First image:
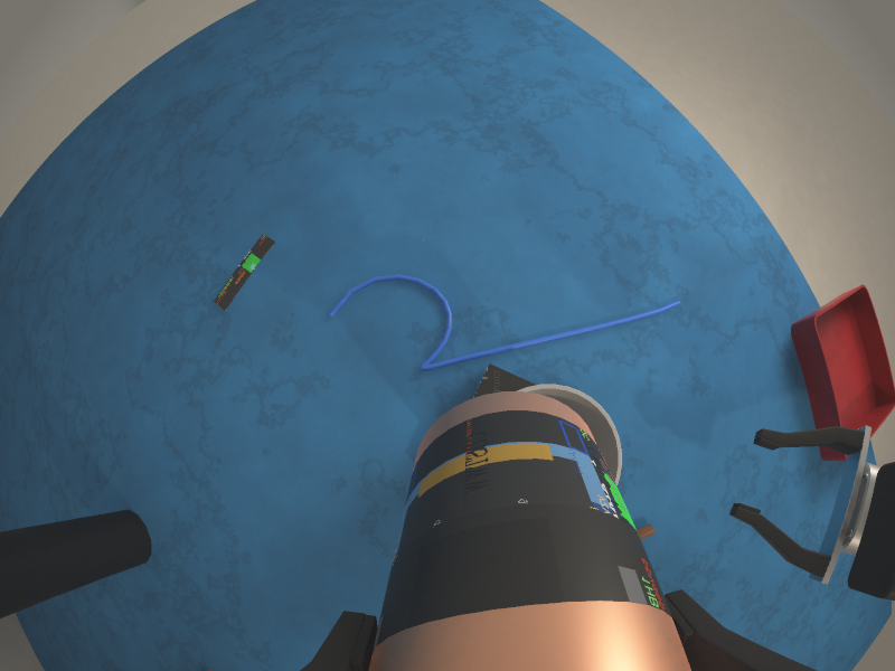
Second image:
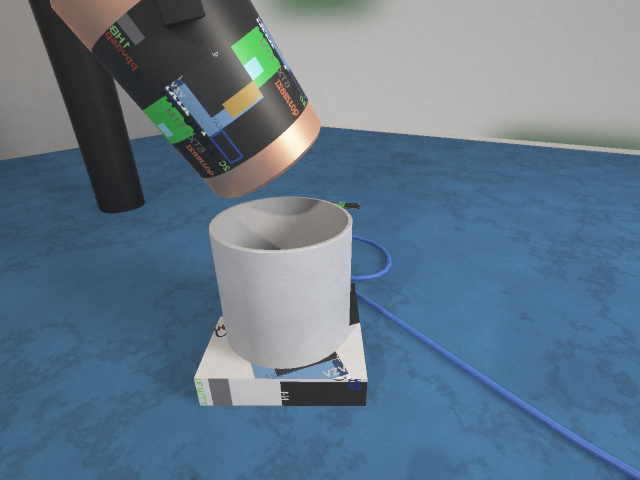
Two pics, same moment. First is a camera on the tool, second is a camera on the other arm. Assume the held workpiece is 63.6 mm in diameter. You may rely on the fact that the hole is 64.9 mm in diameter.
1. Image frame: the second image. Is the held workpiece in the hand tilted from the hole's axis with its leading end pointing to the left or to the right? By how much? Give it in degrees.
30.8° right

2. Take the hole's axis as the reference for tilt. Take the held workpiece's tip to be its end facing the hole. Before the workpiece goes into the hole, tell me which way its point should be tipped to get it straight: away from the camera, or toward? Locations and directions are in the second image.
Toward

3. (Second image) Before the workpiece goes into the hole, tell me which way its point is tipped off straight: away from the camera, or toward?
Away

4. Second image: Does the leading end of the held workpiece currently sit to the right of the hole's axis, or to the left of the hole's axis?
left

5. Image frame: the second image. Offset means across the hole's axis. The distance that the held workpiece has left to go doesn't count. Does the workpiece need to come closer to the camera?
Yes.
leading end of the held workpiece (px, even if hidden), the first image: (506, 468)
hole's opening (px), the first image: (548, 464)
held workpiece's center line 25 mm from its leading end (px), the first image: (512, 519)
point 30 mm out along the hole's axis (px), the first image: (568, 472)
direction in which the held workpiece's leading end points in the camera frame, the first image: [0.06, -0.31, 0.95]
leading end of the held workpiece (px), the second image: (268, 158)
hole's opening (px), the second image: (281, 219)
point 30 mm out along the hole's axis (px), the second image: (277, 157)
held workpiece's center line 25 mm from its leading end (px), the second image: (237, 115)
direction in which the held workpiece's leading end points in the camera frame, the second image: [0.51, 0.68, 0.53]
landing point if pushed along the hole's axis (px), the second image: (272, 205)
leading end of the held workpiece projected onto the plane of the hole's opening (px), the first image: (499, 461)

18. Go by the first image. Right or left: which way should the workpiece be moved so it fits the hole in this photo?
right

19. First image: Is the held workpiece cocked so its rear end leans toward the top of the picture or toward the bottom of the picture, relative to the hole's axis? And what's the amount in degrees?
31.5° down
